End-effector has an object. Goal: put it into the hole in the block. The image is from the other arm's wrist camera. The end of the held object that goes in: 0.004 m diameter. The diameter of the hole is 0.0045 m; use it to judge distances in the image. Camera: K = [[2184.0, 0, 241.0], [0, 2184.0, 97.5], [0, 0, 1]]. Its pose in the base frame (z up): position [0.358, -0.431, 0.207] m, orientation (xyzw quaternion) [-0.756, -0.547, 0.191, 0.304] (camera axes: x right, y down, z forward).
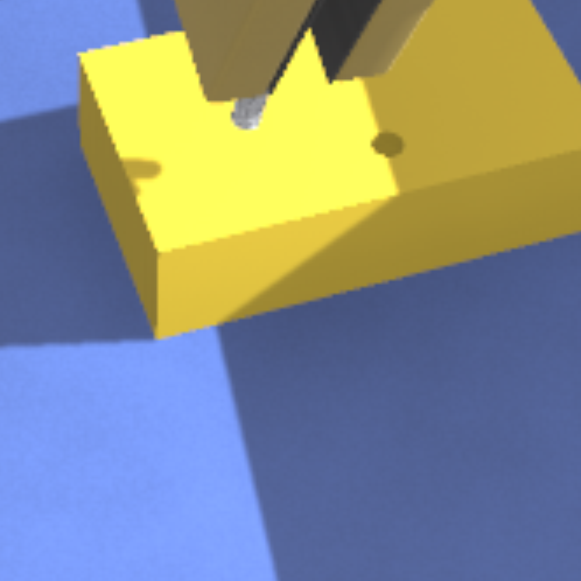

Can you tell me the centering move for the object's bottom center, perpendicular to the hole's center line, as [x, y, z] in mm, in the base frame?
[1.9, 20.3, 0.0]
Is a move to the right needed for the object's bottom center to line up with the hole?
Yes
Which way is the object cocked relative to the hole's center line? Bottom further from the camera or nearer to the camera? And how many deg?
Unclear from this view: probably between 12 degrees nearer and 25 degrees further. A closer look or another angle would help.
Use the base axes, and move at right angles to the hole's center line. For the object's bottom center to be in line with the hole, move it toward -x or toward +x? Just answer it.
+x
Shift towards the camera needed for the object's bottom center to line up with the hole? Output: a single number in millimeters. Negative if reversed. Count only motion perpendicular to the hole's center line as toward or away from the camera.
-7
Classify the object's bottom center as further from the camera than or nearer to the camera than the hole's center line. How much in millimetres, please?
7 mm nearer
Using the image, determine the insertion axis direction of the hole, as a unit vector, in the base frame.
[0.00, 0.00, -1.00]
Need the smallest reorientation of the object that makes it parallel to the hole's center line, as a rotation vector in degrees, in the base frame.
[11, 0, 0]
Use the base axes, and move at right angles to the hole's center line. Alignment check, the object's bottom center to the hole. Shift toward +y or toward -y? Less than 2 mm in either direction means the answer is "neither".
+y
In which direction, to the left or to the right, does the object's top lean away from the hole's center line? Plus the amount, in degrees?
Can't tell exactly from this view: probably between 6 degrees left and 22 degrees right. I'd look again from closer, or from another side.
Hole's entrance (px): (387, 144)
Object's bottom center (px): (244, 120)
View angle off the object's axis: 46 degrees
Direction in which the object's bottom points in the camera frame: [-0.23, 0.70, 0.68]
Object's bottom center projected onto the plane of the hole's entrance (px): (241, 167)
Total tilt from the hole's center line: 11 degrees
